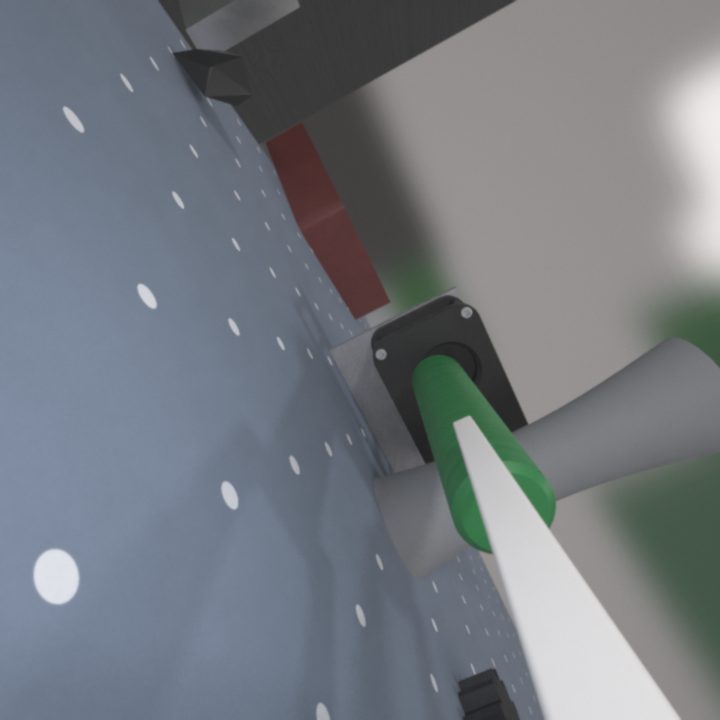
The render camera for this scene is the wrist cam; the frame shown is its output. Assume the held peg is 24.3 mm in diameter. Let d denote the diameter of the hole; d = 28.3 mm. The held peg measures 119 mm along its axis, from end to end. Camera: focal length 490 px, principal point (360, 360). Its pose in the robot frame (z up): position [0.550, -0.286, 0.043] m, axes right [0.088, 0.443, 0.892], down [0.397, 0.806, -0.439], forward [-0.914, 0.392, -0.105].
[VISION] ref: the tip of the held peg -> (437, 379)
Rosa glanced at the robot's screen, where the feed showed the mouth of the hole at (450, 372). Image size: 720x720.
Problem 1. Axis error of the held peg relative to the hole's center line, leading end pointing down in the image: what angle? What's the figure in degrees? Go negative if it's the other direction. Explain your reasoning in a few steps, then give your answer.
Leading end at (437, 379)
50 mm back along its center line: (455, 414)
If it were straight, that would be at (459, 417)
The difference has a component of 3.1 px up in the image
At about 2.56 px/mm, that's 3.1 / 2.56 = 1.2 mm
Its back end leans asin(1.2 / 50) = 1° that way, so its leading end points down in the image
So: 1
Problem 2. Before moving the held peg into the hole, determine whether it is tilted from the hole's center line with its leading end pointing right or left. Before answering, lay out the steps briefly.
Leading end at (437, 379)
50 mm back along its center line: (455, 414)
If it were straight, that would be at (459, 417)
The difference has a component of 3.9 px left
At about 2.71 px/mm, that's 3.9 / 2.71 = 1.4 mm
Its back end leans asin(1.4 / 50) = 2° that way, so its leading end points right
So: right
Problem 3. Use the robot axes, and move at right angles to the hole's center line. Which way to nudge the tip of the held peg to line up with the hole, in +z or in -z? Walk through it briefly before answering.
Move right ≈ 9.2 mm, along [0.08, 0.44, 0.89]
Move down in the image ≈ 1.6 mm, along [0.16, 0.88, -0.45]
z: 9.2 × 0.89 + 1.6 × -0.45 = 7.5 mm
So: +z
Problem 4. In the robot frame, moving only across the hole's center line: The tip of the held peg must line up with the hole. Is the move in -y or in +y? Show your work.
Move right ≈ 9.2 mm, along [0.08, 0.44, 0.89]
Move down in the image ≈ 1.6 mm, along [0.16, 0.88, -0.45]
y: 9.2 × 0.44 + 1.6 × 0.88 = 5.5 mm
So: +y
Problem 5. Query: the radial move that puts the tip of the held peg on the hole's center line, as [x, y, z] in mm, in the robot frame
[1.0, 5.5, 7.4]
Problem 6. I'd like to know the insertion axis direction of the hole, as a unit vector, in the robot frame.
[-0.98, 0.18, 0.00]
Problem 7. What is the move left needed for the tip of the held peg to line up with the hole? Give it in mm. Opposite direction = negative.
-9.2
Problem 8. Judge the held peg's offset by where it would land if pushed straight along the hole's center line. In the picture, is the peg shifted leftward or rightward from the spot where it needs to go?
It's shifted leftward.
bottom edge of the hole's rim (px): (448, 399)
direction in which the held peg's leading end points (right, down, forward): [0.02, -0.22, 0.98]
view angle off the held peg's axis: 17°
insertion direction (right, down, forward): [-0.01, -0.24, 0.97]
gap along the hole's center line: 17.7 mm
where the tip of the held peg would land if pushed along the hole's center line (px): (432, 369)
